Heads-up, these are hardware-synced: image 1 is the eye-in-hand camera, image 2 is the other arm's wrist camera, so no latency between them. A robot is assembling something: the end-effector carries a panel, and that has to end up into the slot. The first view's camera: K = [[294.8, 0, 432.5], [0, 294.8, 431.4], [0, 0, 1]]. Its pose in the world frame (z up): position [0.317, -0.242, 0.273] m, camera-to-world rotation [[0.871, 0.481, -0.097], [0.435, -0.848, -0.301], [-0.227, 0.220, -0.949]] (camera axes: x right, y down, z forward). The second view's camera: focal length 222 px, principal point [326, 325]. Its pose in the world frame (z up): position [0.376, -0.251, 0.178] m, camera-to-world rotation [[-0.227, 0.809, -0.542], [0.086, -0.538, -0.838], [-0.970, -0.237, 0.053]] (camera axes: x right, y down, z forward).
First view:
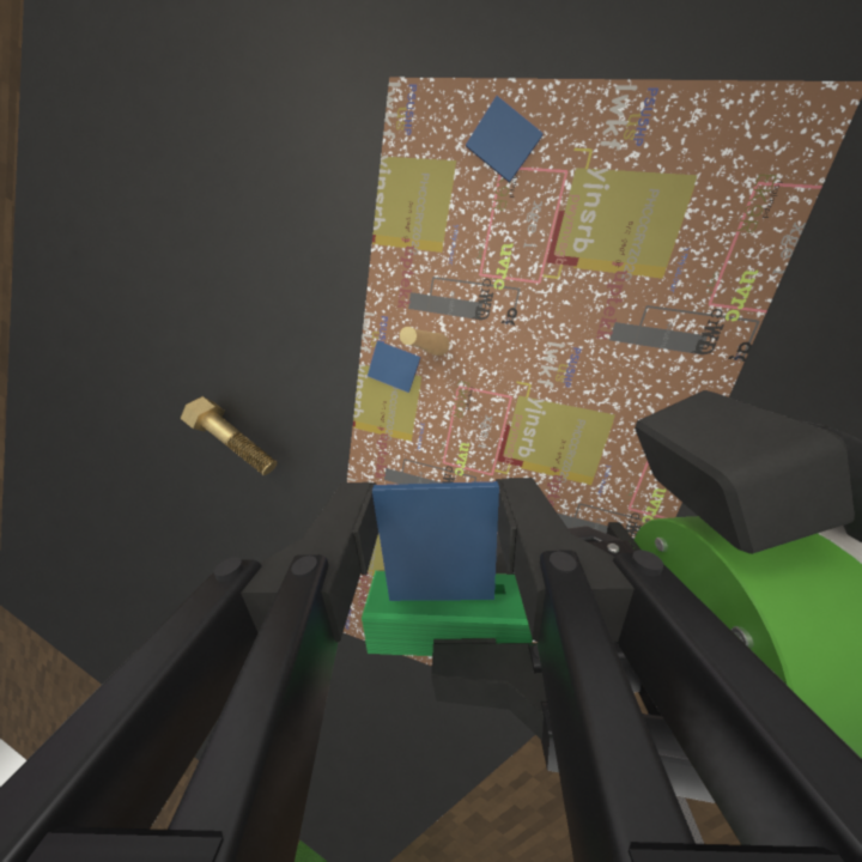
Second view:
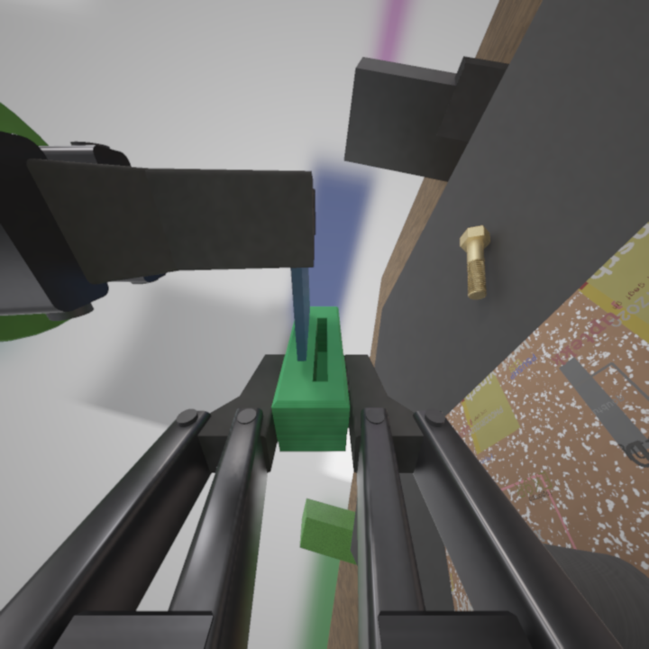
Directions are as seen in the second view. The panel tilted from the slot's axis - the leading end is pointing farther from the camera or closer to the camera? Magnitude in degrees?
closer, 1.4 degrees
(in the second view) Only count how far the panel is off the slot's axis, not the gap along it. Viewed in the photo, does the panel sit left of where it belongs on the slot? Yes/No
Yes
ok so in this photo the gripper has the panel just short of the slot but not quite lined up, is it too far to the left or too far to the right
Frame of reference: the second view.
too far to the left
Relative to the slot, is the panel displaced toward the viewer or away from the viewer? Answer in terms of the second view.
Away from the viewer
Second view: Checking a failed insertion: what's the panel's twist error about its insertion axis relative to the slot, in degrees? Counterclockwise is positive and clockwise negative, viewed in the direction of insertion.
1.8°
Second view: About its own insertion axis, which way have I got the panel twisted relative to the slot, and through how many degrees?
Counterclockwise, through 1.8 degrees.
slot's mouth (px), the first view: [453, 587]
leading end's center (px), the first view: [441, 597]
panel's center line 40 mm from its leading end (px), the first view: [435, 499]
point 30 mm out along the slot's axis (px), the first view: [453, 521]
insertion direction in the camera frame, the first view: [0.03, 0.92, 0.39]
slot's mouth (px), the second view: [321, 342]
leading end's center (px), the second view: [305, 330]
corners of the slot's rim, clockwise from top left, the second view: [317, 317], [327, 317], [327, 381], [312, 381]
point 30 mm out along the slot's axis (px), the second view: [320, 253]
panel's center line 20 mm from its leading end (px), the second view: [302, 275]
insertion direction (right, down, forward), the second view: [0.00, 0.86, 0.50]
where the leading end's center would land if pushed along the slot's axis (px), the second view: [305, 336]
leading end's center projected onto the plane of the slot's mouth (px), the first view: [441, 602]
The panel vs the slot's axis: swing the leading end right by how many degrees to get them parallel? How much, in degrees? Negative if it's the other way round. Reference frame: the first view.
-1.4
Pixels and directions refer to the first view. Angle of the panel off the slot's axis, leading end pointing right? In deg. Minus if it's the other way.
1.4
